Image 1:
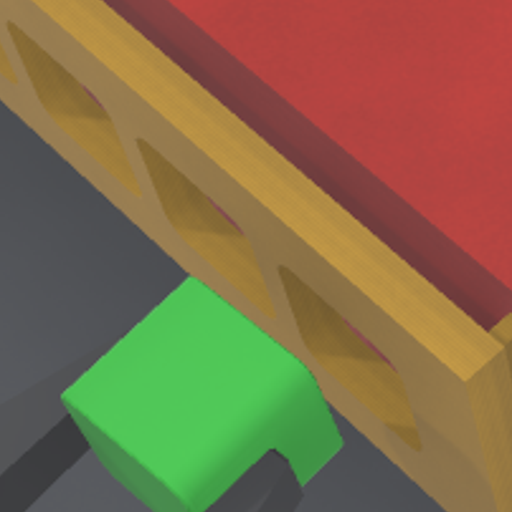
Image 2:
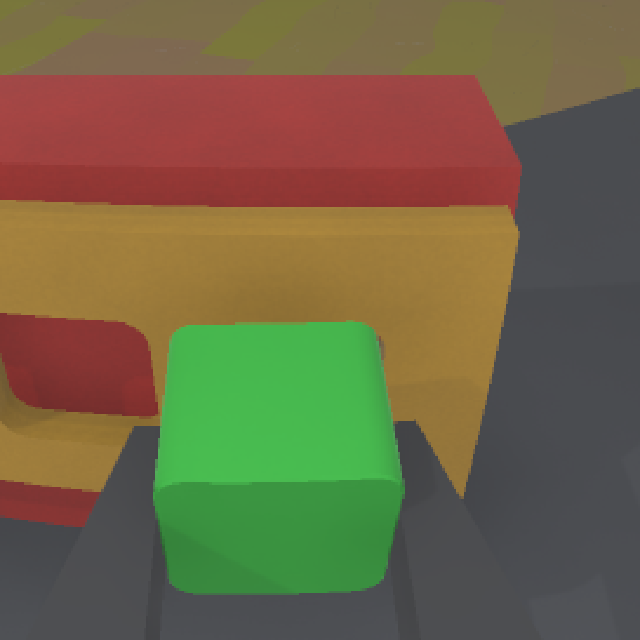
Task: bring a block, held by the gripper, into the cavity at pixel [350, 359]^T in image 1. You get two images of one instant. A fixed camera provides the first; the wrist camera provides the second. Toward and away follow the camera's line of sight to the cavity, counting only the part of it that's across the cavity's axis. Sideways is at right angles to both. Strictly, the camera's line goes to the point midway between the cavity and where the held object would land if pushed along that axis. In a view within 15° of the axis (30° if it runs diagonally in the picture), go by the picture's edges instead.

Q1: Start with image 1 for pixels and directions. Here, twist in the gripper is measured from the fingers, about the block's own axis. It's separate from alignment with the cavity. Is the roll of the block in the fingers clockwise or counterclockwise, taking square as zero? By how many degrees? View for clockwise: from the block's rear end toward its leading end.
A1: 0°
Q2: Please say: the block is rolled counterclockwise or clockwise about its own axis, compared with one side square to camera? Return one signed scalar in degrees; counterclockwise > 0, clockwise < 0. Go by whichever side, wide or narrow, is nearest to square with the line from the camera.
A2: 29
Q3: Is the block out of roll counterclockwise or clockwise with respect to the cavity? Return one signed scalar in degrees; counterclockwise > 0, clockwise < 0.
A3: -1
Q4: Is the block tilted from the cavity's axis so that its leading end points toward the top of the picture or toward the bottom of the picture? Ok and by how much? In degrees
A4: up, 5°
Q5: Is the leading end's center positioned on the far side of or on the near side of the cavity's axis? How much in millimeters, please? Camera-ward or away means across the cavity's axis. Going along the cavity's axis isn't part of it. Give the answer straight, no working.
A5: near side, 8.9 mm
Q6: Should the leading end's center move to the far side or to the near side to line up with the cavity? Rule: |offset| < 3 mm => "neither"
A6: far side
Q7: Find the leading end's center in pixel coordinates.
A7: [268, 360]
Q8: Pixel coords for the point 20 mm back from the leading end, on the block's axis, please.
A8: [152, 473]
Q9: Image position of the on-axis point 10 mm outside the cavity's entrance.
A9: [292, 408]
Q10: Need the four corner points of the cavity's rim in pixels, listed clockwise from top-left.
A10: [272, 254], [398, 367], [426, 462], [306, 352]
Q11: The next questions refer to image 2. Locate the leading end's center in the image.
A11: [273, 392]
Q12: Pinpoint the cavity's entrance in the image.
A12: [287, 395]
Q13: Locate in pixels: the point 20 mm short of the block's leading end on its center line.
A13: [277, 530]
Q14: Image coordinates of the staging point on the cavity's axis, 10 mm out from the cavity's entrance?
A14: [285, 449]
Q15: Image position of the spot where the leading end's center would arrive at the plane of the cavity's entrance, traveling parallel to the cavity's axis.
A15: [276, 336]
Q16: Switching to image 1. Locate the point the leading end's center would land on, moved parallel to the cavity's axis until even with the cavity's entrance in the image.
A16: [329, 310]
